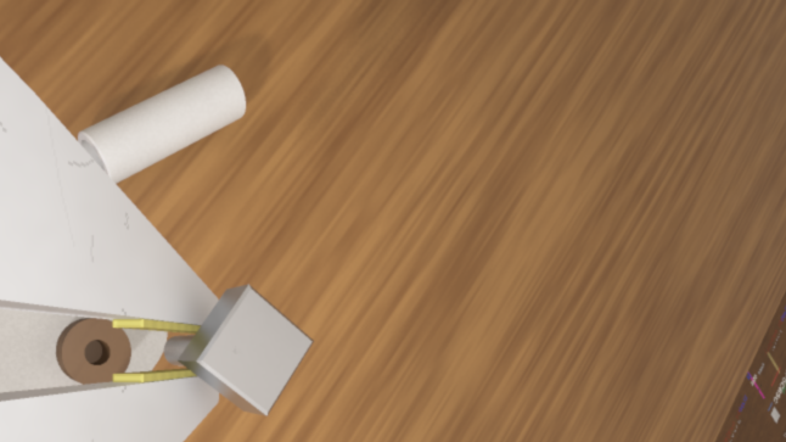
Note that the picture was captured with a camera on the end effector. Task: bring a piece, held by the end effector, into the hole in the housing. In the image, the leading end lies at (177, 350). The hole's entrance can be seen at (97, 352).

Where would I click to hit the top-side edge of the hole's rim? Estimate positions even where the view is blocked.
(97, 339)
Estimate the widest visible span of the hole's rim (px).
26 px
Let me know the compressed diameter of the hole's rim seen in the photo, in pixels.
26 px
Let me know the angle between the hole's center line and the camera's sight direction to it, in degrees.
13°
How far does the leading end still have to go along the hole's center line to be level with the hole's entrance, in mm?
Can't tell exactly when looking along the axis: about 27 to 43 mm. A look from the side would settle it.
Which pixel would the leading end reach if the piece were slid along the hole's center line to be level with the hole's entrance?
(129, 344)
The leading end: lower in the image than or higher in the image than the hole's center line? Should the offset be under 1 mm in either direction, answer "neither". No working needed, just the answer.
Higher
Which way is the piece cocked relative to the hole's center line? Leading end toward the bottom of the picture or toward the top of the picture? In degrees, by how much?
Down, 3°
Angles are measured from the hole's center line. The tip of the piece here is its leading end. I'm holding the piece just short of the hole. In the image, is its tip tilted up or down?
Down
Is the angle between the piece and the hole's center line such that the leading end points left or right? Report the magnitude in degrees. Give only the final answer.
Right, 1°
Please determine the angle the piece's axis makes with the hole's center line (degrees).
3°
